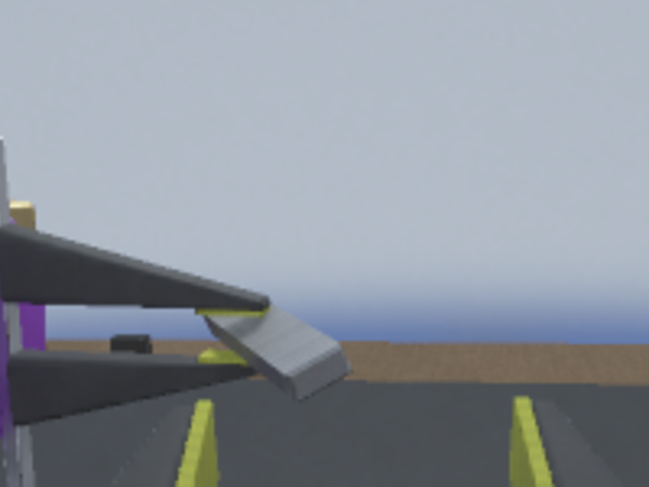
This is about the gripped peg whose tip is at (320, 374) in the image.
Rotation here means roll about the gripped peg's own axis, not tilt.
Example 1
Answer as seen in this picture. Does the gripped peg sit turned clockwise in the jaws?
No
